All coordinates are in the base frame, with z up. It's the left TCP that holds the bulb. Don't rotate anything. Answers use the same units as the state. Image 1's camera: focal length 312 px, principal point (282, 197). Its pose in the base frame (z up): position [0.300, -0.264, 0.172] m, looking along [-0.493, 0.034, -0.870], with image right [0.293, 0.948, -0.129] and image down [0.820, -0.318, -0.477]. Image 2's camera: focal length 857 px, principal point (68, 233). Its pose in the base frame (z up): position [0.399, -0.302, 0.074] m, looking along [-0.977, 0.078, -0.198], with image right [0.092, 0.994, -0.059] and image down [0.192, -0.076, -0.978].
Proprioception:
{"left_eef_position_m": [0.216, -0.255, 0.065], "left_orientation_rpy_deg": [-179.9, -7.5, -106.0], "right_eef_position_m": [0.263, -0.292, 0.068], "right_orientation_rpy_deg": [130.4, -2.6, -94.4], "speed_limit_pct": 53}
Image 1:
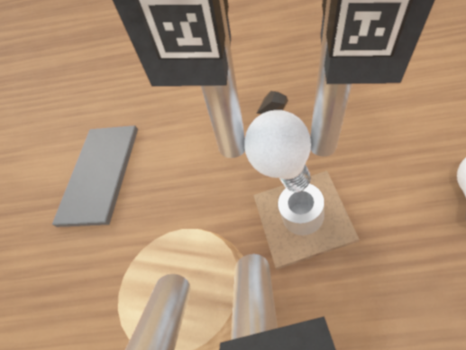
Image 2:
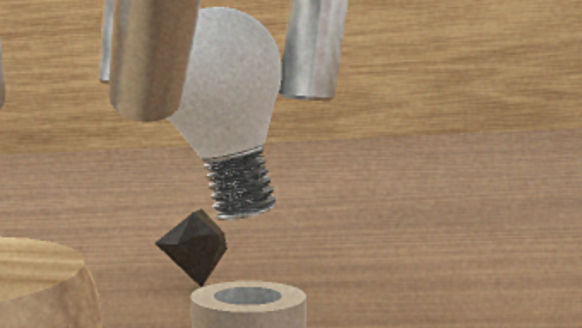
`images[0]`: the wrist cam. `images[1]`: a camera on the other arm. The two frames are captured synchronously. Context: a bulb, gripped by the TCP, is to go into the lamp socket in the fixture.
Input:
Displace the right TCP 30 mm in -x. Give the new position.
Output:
[0.233, -0.292, 0.068]
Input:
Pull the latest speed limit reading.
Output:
53%
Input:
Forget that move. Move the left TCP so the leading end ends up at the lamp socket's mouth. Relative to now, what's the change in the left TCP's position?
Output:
[0.003, -0.001, -0.018]
